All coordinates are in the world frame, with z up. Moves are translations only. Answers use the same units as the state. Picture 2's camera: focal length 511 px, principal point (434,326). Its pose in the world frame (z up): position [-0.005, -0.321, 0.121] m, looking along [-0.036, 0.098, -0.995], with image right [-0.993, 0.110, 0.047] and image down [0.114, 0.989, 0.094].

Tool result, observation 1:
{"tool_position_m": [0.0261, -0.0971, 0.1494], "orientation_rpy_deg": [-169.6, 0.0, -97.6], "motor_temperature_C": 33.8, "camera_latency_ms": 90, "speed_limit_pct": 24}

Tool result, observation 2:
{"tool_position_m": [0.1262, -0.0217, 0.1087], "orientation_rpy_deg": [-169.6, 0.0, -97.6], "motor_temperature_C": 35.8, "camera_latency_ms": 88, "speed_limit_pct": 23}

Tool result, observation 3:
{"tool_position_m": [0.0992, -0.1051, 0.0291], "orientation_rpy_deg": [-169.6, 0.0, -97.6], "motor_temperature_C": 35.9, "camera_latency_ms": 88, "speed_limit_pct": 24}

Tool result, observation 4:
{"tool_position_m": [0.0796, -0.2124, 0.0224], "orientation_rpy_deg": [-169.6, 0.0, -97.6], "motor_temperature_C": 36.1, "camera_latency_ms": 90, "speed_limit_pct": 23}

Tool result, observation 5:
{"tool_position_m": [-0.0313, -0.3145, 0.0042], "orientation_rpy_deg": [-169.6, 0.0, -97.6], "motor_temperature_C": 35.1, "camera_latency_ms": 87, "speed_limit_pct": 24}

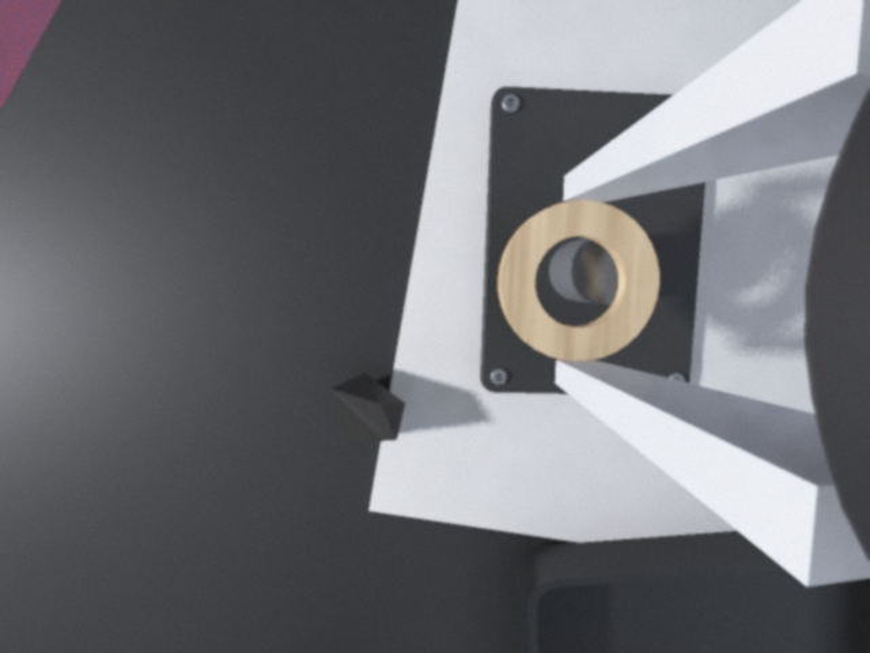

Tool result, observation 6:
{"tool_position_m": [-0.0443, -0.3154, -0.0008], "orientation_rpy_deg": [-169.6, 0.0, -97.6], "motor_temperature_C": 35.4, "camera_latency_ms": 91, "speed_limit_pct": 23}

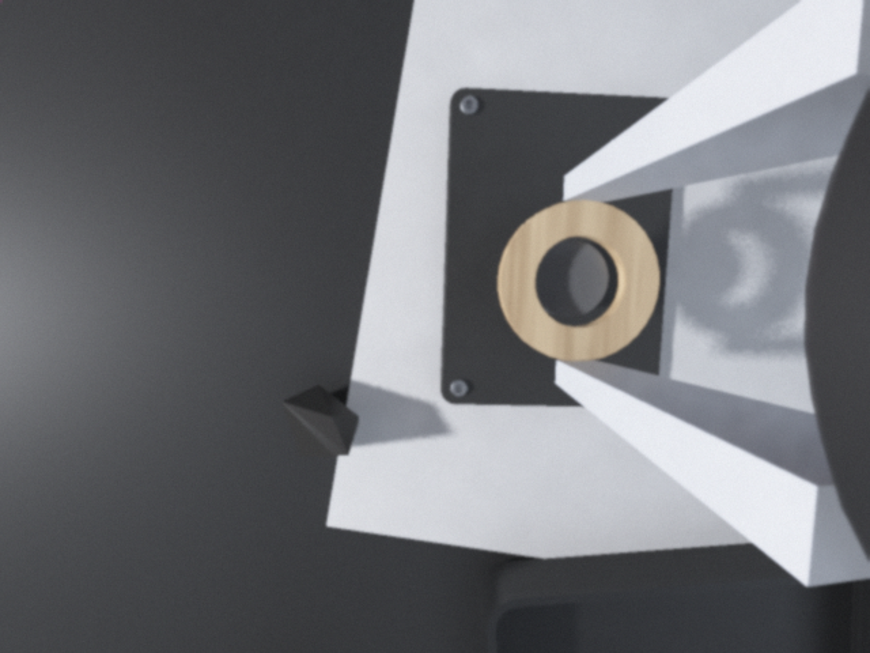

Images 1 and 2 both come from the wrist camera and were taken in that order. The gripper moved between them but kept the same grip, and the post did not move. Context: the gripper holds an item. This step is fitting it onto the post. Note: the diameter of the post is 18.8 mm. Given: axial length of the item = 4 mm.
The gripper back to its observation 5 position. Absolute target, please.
[-0.0313, -0.3145, 0.0042]

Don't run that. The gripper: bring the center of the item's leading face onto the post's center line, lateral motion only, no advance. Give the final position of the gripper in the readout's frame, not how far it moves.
[-0.0438, -0.3163, -0.0008]

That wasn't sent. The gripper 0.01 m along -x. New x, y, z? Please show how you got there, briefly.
Now at [-0.0443, -0.3154, -0.0008]
Move by [-0.0100, 0.0000, 0.0000]
x: -0.0443 - 0.0100 = -0.0543
y: -0.3154 + 0.0000 = -0.3154
z: -0.0008 + 0.0000 = -0.0008
=> [-0.0543, -0.3154, -0.0008]
